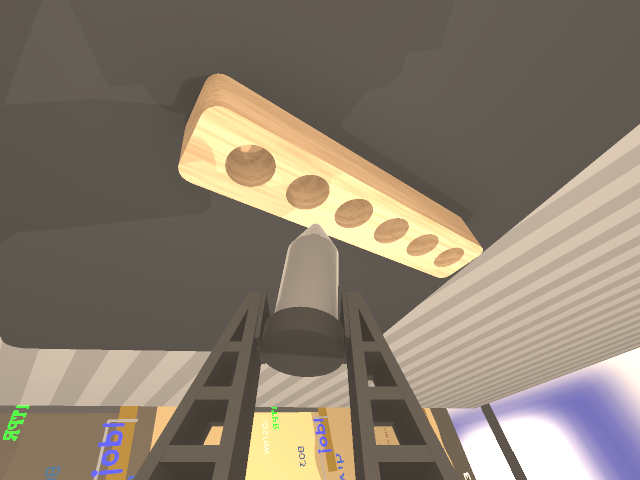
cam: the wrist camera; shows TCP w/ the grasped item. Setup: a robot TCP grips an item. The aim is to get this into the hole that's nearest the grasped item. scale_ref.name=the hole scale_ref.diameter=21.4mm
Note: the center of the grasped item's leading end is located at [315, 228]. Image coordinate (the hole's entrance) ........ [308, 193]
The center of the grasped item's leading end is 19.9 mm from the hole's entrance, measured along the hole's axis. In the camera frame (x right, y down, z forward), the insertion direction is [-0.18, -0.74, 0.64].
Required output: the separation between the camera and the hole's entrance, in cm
15.2 cm

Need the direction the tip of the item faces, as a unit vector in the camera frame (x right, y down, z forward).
[0.06, -0.63, 0.78]

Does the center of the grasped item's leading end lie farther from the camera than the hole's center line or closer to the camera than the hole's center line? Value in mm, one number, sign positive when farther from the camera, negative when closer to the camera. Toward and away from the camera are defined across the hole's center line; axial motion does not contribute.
4.2

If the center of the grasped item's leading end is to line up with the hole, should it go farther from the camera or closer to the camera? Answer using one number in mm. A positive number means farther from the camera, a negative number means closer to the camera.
-4.2

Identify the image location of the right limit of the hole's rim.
[329, 187]

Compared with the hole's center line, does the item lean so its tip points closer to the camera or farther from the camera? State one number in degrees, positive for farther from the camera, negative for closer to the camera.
12.6

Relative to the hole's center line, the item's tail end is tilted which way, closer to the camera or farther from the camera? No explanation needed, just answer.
Closer

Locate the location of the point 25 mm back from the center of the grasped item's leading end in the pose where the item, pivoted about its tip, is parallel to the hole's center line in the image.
[327, 272]

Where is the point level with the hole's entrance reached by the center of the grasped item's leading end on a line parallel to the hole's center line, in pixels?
[308, 199]

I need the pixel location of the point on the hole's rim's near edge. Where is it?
[303, 175]
